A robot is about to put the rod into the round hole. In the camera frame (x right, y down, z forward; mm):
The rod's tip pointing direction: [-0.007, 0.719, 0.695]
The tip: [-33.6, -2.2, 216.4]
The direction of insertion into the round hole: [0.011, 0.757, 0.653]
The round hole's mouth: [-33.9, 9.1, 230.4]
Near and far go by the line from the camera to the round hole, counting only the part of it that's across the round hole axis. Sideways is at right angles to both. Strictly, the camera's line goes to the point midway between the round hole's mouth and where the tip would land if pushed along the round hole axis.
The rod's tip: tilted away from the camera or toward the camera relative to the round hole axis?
Away
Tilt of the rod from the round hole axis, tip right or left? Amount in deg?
0°
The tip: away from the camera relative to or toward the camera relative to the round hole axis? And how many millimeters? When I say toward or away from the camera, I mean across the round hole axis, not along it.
Toward, 3.3 mm
